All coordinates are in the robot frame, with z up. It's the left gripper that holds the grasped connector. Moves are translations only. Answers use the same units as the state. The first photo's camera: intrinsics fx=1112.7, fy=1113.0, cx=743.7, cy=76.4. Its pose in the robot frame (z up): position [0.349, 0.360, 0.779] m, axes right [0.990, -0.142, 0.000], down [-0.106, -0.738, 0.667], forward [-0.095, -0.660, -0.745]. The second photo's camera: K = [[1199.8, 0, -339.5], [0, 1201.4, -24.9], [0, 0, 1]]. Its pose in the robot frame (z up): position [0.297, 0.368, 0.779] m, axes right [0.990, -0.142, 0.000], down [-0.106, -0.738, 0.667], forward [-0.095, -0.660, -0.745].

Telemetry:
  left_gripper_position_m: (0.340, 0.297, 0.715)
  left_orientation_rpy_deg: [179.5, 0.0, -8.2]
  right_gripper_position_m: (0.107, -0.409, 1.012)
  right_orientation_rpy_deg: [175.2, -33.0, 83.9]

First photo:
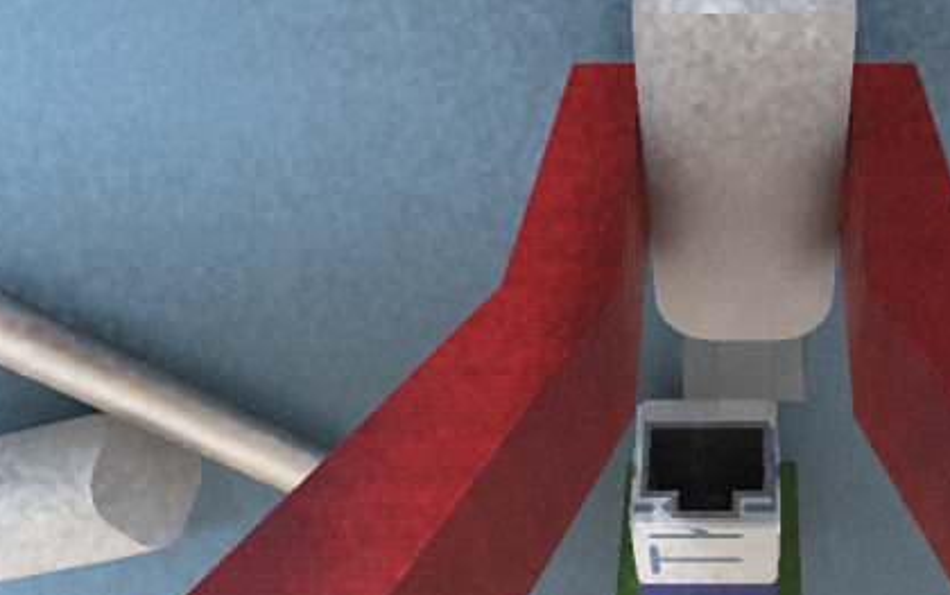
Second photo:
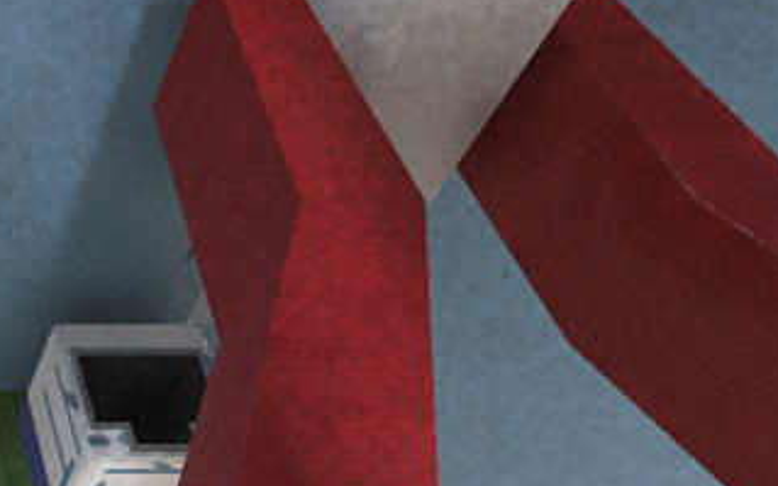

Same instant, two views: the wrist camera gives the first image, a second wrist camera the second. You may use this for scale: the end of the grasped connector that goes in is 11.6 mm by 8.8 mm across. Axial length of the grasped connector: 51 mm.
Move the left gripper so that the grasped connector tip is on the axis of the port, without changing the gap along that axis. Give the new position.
(0.336, 0.298, 0.716)
